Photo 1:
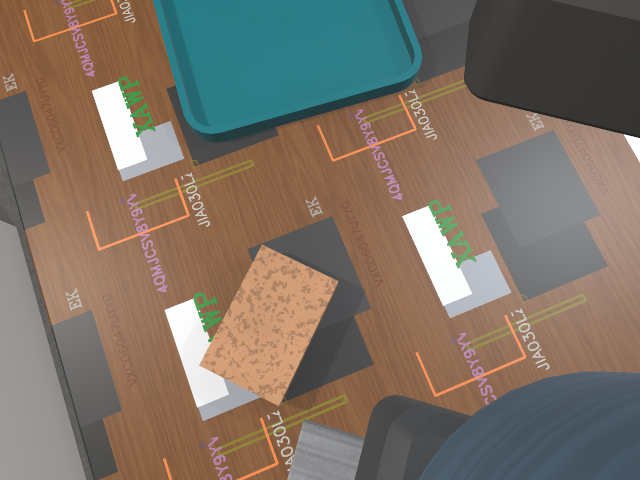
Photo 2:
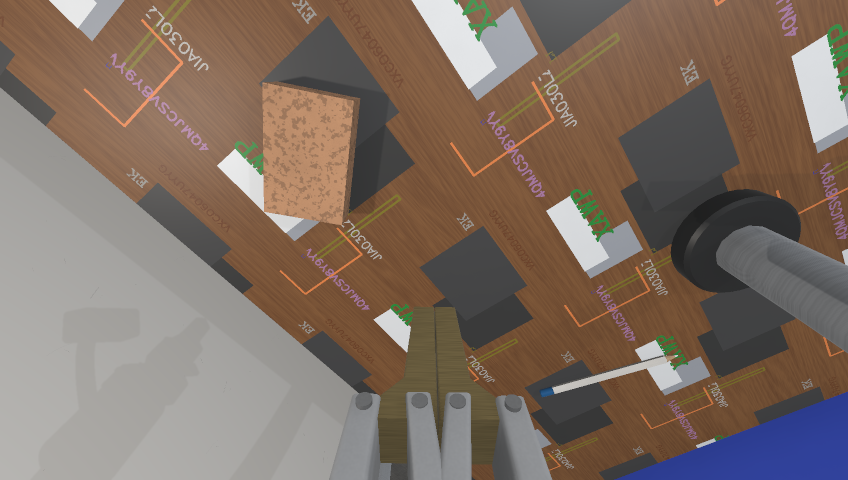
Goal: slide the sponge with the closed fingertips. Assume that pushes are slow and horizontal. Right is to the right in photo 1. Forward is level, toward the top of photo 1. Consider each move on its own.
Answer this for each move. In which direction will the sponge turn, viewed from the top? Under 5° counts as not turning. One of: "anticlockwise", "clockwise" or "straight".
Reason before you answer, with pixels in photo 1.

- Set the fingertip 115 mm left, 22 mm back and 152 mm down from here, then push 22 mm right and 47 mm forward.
Center of mass: (271, 323)
Path: (212, 443) to (247, 372)
The line of the push goes through the center of mass.
That leaves almost no lever to turn it.
Answer: straight

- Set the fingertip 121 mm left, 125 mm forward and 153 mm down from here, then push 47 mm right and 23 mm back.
Center of mass: (271, 323)
Path: (215, 232) to (277, 262)
Looking along the push, its line passes 42 mm left of the center of mass.
Pushing on the left turns it clockwise.
Answer: clockwise
